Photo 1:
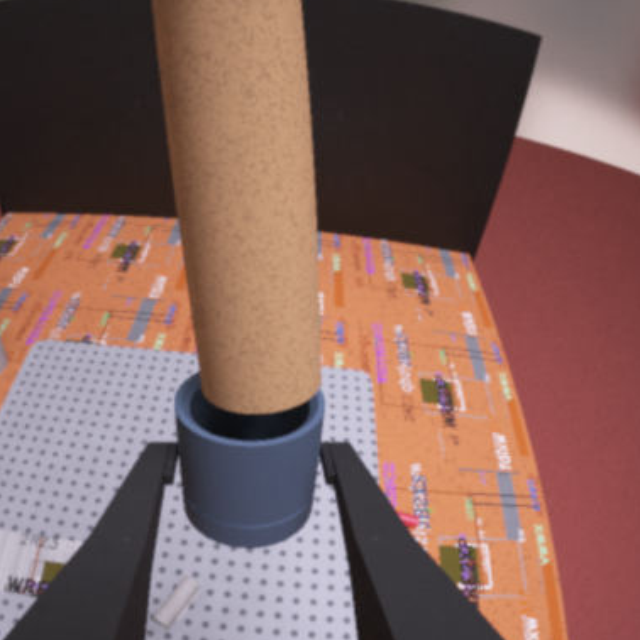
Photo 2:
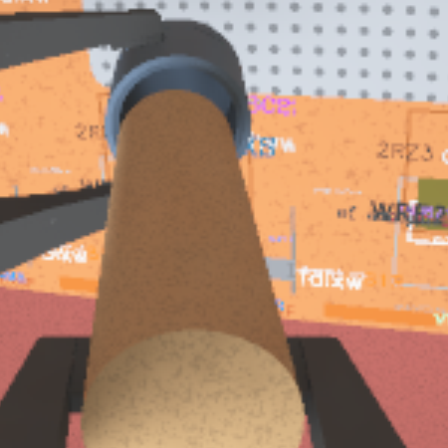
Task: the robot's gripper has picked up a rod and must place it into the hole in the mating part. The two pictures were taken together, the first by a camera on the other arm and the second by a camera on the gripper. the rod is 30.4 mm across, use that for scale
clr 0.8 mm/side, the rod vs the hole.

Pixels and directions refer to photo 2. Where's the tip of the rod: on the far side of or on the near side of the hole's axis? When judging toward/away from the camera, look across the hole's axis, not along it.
far side
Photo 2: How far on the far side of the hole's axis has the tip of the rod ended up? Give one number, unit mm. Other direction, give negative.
3.0
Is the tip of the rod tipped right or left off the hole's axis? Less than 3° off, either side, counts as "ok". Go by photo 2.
ok
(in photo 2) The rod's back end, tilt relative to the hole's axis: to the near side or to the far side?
near side
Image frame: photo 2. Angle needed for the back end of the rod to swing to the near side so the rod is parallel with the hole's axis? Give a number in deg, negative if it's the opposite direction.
-6
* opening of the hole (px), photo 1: (249,398)
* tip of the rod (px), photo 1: (261,380)
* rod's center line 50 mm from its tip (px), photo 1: (244,181)
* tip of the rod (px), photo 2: (175,145)
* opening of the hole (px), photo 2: (178,125)
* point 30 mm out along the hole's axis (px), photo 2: (177,172)
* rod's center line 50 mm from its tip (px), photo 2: (179,215)
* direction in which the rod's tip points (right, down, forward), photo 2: [-0.02, -0.36, 0.93]
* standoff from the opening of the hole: 6.3 mm
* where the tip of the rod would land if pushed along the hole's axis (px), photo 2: (175,136)
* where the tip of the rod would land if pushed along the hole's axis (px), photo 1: (260,401)
